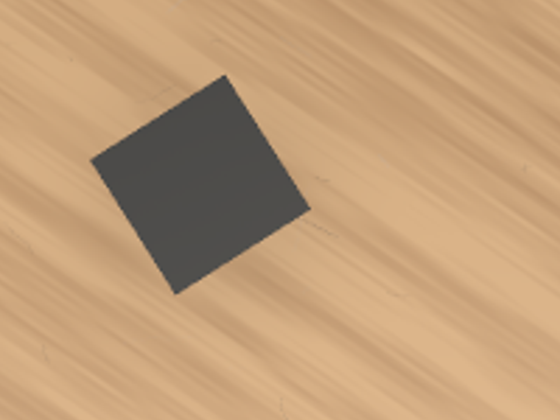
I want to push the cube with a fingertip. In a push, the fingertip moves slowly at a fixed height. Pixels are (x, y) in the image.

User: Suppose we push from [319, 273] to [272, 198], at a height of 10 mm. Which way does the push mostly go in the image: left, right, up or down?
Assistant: up

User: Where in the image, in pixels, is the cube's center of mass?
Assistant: [203, 188]

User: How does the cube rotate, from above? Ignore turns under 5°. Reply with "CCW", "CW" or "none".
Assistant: CCW
